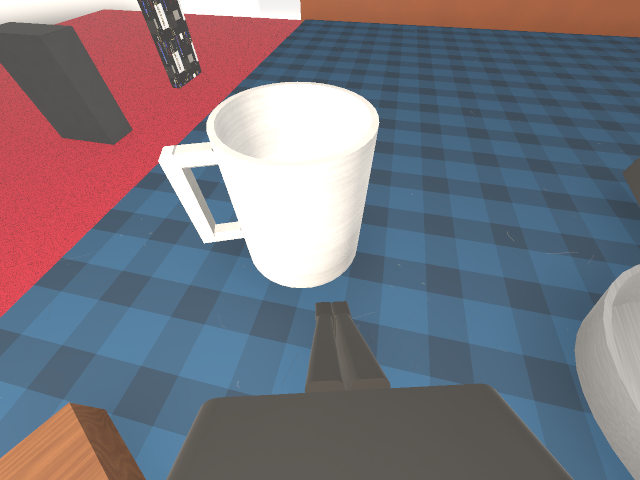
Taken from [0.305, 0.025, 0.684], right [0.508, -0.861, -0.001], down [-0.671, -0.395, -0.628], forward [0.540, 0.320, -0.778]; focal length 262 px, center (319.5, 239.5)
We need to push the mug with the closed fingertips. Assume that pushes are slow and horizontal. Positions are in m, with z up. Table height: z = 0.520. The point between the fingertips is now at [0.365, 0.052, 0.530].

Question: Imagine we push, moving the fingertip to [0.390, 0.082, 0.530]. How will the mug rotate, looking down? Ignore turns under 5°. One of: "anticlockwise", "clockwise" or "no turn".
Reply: no turn

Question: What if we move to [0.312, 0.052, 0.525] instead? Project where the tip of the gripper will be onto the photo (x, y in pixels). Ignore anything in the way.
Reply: [281, 402]

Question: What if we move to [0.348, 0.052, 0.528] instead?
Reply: [317, 340]
